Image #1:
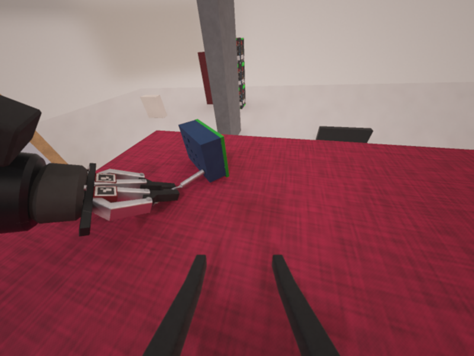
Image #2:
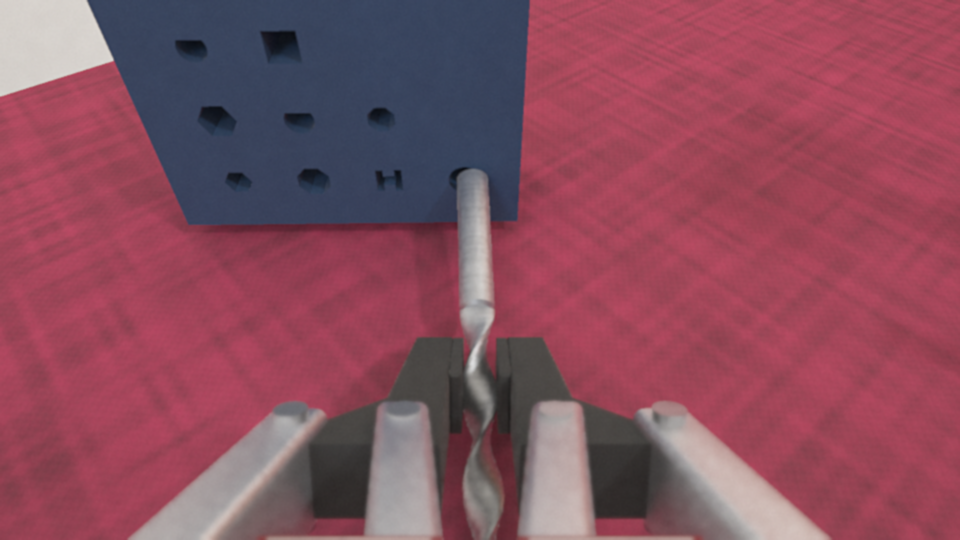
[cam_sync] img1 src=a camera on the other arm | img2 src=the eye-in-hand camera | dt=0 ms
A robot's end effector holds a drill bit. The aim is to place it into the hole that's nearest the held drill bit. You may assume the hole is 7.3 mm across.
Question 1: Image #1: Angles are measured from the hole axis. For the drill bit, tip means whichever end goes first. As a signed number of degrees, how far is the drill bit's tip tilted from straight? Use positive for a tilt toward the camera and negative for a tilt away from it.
+6°
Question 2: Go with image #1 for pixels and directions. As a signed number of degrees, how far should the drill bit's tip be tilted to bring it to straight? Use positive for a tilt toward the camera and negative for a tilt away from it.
-6°
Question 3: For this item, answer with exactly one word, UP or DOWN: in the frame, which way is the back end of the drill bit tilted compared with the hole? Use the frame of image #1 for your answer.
DOWN
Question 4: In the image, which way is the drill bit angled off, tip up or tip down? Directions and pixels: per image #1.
Tip up
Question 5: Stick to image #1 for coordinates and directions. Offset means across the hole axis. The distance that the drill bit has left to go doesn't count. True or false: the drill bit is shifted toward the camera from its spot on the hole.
True
